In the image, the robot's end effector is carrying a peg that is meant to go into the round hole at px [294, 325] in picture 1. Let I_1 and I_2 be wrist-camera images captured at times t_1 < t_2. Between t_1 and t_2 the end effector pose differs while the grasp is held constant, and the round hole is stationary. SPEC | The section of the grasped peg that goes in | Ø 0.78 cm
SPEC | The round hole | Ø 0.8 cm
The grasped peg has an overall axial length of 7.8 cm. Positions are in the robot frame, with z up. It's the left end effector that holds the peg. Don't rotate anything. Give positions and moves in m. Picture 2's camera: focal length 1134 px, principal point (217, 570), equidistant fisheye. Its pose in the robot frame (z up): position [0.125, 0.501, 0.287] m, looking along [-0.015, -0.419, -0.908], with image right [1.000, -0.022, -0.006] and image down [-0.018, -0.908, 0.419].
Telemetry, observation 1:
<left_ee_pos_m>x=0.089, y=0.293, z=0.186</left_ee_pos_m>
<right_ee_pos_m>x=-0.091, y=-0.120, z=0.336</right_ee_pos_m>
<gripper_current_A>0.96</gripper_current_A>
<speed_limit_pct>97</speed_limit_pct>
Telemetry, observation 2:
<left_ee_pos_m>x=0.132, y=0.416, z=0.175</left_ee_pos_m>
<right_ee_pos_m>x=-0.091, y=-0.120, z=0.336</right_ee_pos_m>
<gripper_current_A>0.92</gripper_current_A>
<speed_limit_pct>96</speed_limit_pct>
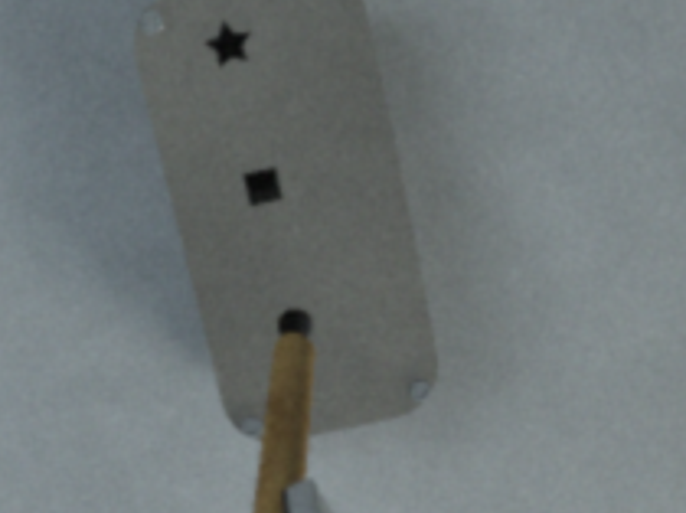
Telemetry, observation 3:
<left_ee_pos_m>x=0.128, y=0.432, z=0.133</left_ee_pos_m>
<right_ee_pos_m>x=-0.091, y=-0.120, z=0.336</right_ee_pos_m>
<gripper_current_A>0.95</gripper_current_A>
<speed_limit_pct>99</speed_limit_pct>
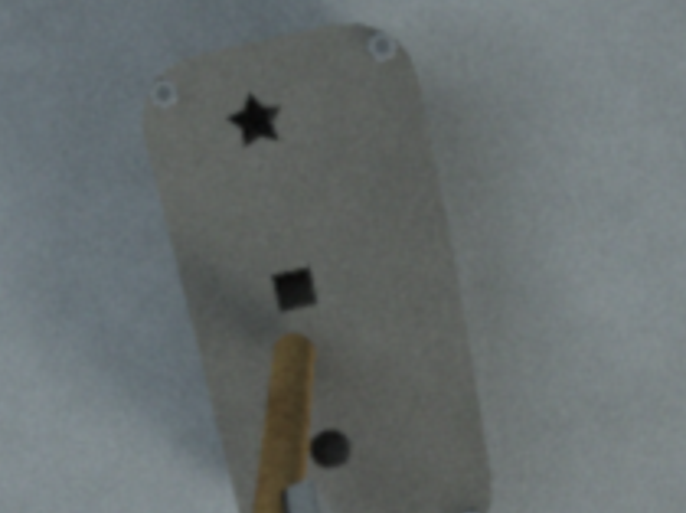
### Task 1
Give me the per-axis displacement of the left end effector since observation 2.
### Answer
x=-0.004, y=0.016, z=-0.042

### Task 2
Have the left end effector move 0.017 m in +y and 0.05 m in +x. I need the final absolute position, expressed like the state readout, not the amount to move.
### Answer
x=0.178, y=0.449, z=0.133
